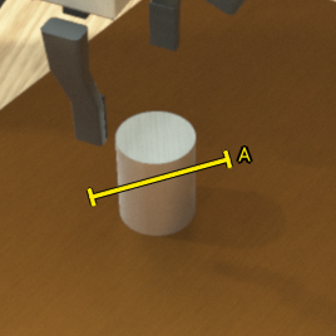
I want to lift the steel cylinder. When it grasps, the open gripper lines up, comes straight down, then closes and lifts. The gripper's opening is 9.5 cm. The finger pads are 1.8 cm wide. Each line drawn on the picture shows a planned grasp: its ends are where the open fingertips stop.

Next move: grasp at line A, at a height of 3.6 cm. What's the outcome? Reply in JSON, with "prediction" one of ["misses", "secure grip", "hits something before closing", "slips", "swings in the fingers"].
{"prediction": "secure grip"}
